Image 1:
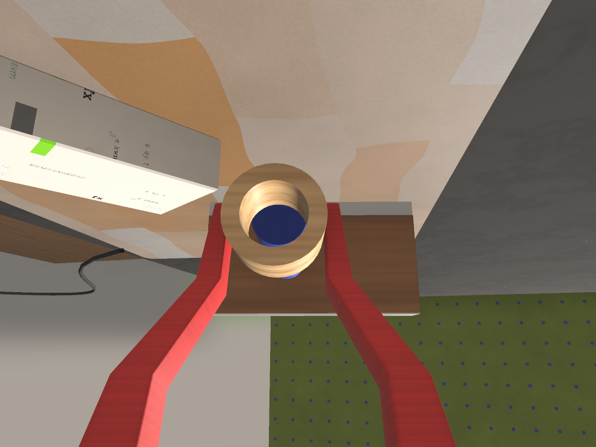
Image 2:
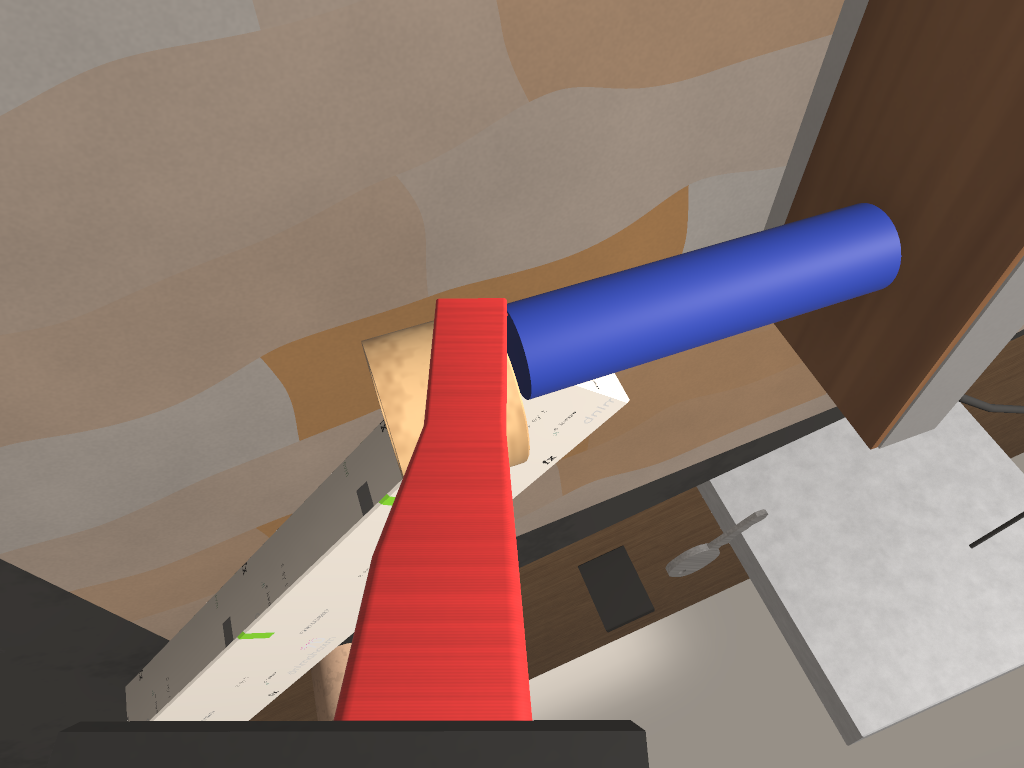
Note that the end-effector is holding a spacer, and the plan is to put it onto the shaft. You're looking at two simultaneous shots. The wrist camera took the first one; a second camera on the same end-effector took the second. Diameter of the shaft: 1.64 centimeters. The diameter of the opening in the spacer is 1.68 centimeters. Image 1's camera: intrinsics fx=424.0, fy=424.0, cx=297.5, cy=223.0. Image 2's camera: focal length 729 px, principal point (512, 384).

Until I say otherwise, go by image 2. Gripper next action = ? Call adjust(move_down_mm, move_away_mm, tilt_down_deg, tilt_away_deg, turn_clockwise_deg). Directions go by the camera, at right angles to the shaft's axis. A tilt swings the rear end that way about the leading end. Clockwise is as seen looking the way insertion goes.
adjust(-4.4, 3.2, 0, 0, 0)
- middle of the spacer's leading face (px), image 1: (278, 232)
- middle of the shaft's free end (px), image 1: (278, 218)
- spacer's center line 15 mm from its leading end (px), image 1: (275, 217)
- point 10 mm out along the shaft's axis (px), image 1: (277, 207)
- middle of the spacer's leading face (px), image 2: (501, 385)
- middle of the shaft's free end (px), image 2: (513, 353)
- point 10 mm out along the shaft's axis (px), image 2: (456, 370)
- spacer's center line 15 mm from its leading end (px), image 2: (411, 412)
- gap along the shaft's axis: 4.1 mm
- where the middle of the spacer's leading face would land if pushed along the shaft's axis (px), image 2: (525, 377)
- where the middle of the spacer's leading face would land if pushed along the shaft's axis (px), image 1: (278, 235)
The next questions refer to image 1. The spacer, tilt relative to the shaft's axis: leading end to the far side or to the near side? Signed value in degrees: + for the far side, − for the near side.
0
